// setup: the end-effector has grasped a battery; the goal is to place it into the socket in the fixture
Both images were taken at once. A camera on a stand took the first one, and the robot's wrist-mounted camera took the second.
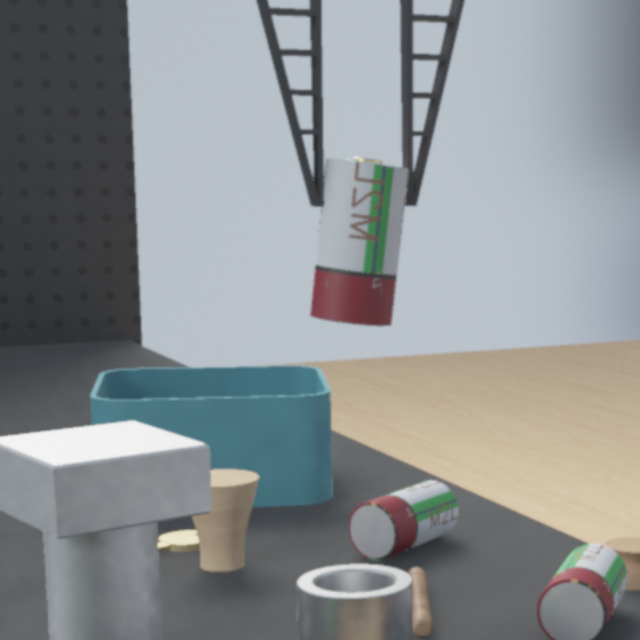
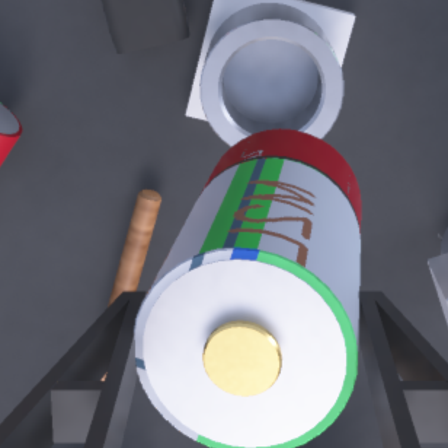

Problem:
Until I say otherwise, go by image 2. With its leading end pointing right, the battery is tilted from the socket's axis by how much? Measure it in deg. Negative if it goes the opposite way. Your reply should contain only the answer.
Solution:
7
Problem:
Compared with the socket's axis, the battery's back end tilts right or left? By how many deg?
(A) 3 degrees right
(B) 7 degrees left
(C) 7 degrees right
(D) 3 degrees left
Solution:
B
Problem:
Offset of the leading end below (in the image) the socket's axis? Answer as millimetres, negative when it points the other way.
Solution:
0.0
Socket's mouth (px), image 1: (354, 580)
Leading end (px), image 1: (350, 321)
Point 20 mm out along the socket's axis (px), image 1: (354, 521)
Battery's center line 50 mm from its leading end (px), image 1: (367, 163)
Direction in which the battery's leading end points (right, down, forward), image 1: [-0.13, 0.98, 0.15]
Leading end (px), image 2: (283, 202)
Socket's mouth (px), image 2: (271, 90)
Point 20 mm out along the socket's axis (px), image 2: (273, 108)
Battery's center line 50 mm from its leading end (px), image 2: (243, 355)
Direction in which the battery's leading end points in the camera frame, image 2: [0.13, -0.22, 0.97]
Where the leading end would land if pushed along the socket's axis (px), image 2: (272, 89)
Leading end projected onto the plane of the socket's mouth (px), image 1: (354, 580)
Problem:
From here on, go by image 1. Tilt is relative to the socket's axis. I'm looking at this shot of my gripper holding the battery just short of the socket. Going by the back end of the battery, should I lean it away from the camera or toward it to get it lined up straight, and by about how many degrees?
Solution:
Toward the camera, 2°
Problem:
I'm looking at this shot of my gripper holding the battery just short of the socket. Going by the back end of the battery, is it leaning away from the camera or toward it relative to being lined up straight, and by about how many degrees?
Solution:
Away from the camera, 2°
